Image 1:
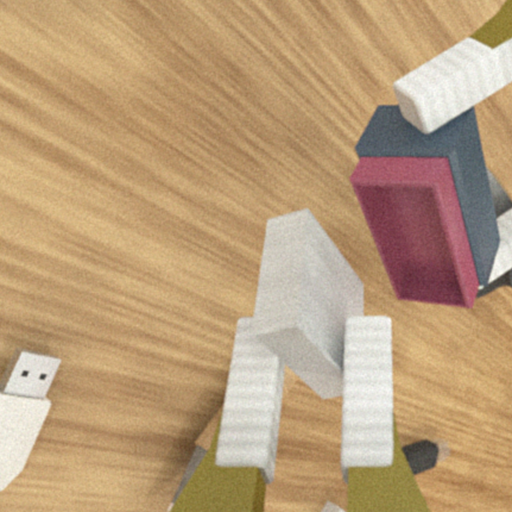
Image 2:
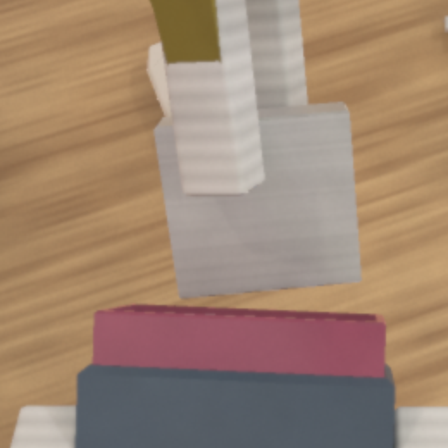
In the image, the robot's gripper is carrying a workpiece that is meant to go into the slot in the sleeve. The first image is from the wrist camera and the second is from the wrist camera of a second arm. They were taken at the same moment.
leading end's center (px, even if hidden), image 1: [318, 252]
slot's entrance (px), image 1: [414, 249]
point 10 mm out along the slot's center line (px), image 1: [399, 286]
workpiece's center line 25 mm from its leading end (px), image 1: [311, 354]
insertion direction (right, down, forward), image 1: [0.35, -0.71, 0.61]
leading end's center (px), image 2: [271, 281]
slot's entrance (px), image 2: [248, 312]
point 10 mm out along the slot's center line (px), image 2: [251, 241]
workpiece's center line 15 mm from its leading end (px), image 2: [261, 193]
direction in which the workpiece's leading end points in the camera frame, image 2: [0.08, 0.93, 0.36]
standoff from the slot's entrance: 0.4 cm
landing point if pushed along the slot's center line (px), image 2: [270, 304]
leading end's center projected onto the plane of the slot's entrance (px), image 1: [325, 240]

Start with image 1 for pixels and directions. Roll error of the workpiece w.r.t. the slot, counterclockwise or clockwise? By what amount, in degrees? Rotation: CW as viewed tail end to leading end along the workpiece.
counterclockwise, 5°

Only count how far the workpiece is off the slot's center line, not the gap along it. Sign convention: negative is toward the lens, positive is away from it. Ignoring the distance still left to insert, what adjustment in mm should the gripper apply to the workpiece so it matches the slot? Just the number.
-11

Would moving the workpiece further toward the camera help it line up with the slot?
Yes

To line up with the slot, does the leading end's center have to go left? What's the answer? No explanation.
no

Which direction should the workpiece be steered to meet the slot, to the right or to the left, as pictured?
It should be steered to the right.

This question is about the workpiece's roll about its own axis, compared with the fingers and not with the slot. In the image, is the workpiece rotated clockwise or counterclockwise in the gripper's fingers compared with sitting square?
counterclockwise
